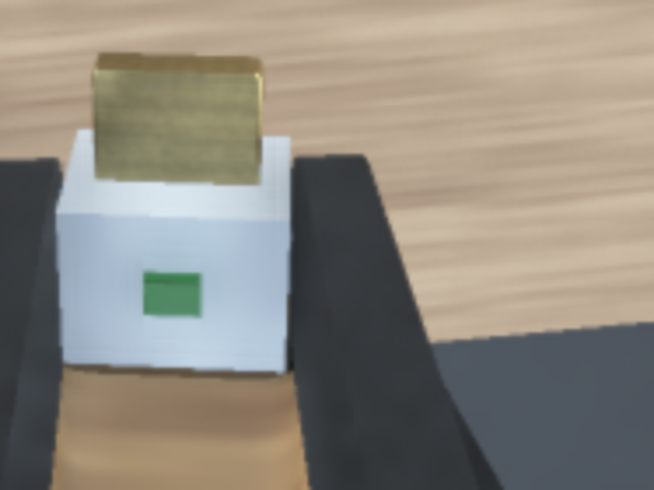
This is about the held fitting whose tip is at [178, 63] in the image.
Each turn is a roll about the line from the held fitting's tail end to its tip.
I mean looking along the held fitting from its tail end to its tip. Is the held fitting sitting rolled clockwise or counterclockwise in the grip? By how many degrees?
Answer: counterclockwise, 4.9°
